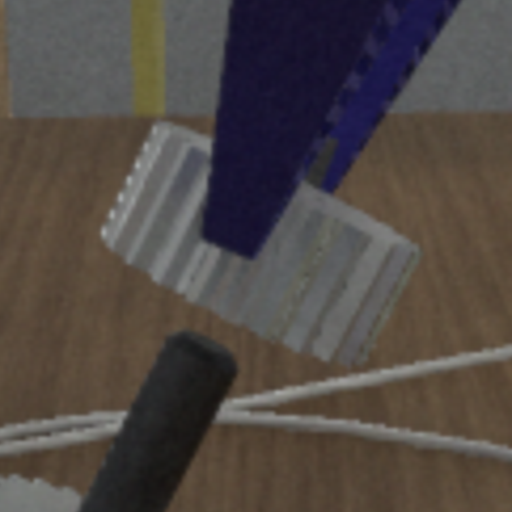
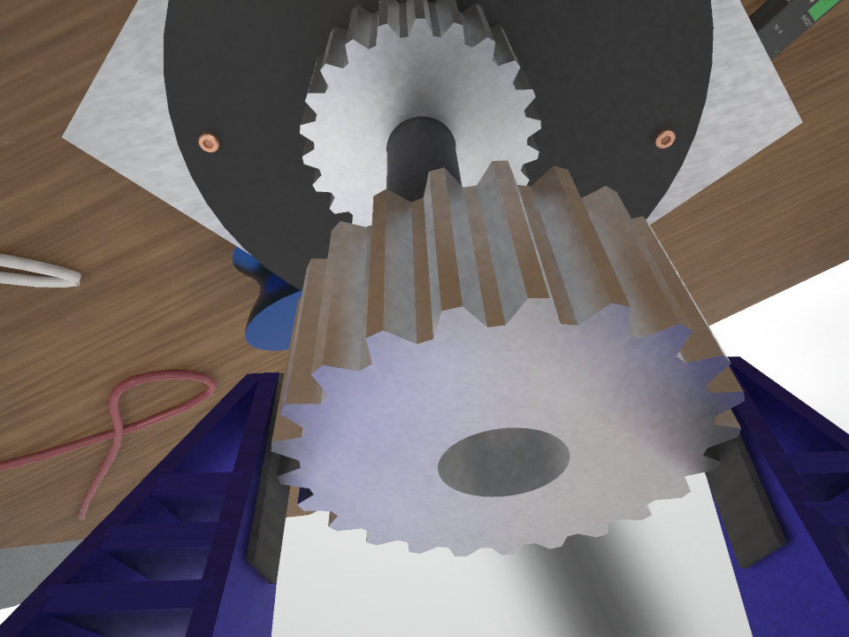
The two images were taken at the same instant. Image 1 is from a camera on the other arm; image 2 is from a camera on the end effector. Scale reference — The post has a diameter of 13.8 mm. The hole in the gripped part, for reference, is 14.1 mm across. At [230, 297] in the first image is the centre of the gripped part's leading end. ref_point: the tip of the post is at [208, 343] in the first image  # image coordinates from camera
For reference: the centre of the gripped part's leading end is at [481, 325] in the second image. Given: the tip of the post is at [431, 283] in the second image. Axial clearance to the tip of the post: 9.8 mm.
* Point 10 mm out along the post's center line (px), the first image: [235, 291]
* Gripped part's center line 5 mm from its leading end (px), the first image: [244, 270]
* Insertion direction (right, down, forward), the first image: [-0.43, 0.88, 0.20]
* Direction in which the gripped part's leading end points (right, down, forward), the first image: [-0.43, 0.88, 0.20]
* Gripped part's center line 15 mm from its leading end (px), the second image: [495, 418]
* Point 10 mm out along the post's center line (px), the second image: [434, 331]
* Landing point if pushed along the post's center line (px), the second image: [473, 278]
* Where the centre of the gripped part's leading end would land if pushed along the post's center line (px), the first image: [204, 348]

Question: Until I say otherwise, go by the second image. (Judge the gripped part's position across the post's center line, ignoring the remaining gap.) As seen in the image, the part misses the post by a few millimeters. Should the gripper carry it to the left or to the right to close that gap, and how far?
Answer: To the left, 6.3 mm

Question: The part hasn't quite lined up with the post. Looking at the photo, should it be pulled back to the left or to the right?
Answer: It should be pulled back to the left.
